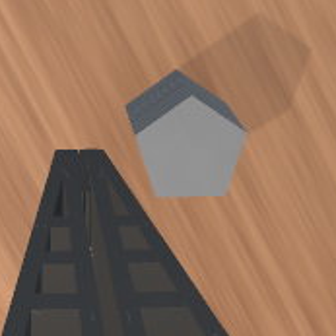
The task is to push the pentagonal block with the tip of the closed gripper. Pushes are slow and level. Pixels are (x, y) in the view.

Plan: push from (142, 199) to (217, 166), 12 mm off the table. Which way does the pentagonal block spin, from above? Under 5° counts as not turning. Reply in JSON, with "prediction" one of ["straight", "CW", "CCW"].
{"prediction": "CCW"}
